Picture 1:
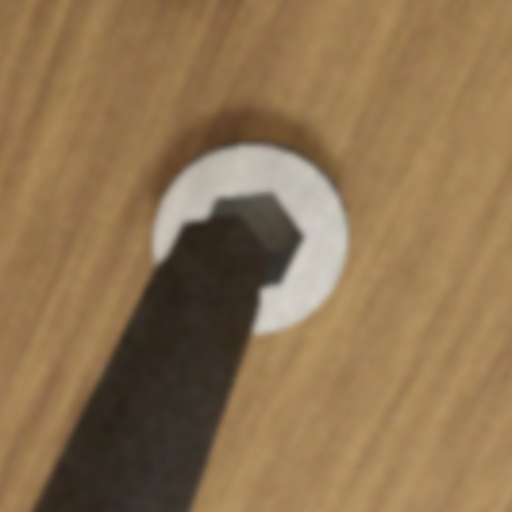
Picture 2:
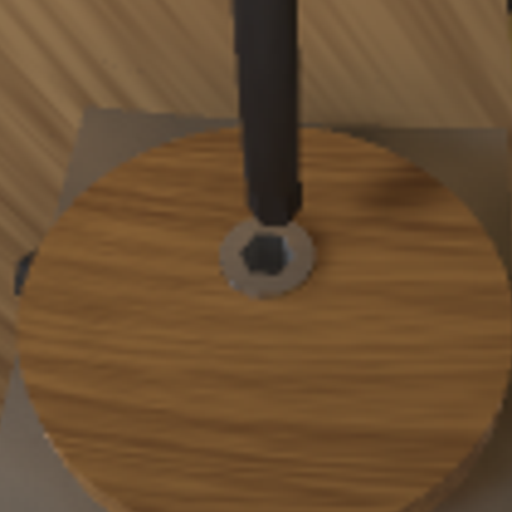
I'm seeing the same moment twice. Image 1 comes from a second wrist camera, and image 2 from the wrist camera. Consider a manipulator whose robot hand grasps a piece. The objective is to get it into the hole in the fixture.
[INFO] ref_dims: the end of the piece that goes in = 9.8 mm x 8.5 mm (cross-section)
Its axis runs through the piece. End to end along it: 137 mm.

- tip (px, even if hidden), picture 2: [274, 208]
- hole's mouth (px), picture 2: [266, 254]
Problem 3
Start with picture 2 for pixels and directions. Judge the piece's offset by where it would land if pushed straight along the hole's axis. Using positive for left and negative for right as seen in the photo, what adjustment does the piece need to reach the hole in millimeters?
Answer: +2 mm
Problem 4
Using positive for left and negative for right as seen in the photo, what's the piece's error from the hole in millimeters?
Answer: -2 mm
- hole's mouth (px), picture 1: [249, 242]
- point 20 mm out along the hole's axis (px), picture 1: [221, 316]
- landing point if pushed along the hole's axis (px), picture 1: [237, 216]
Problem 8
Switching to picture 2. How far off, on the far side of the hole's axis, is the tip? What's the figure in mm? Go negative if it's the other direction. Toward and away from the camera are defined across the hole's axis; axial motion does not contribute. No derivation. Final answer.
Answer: 2
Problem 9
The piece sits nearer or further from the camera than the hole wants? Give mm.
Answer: Further, 2 mm.
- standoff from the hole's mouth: 13 mm
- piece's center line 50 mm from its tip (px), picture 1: [121, 491]
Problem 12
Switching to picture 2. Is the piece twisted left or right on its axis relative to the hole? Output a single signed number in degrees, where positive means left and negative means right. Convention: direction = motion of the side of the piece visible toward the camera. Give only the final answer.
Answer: -3
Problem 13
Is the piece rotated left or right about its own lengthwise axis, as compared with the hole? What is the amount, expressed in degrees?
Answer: right, 3 degrees
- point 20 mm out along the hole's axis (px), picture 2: [261, 196]
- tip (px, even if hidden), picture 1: [218, 262]
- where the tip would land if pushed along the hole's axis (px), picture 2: [277, 246]
